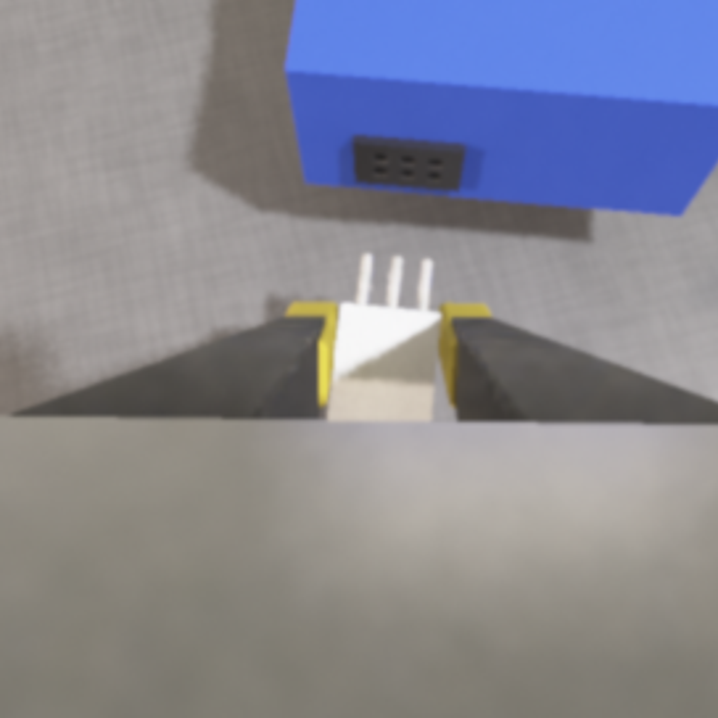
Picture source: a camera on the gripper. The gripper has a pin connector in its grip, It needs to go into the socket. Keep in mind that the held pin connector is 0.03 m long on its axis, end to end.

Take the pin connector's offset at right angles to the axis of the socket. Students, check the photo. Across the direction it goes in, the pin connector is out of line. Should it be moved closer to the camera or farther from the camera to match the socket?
Farther

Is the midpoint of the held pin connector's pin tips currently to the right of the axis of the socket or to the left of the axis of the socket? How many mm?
0.1 mm right

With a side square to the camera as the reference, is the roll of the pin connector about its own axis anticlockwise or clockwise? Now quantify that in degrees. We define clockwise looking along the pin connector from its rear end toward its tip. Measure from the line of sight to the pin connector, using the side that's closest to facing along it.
1.9° anticlockwise
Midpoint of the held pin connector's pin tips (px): (397, 265)
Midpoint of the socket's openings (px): (407, 168)
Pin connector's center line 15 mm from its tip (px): (388, 348)
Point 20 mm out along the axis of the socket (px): (396, 267)
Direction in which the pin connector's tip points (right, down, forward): [0.12, -0.95, 0.30]
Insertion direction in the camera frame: [0.12, -0.95, 0.30]

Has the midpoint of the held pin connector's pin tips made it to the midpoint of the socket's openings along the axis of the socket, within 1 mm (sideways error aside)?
No
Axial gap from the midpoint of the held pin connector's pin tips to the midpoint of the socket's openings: 22.4 mm
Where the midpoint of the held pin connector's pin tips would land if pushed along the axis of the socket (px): (410, 150)
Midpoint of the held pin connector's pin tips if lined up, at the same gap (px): (395, 279)
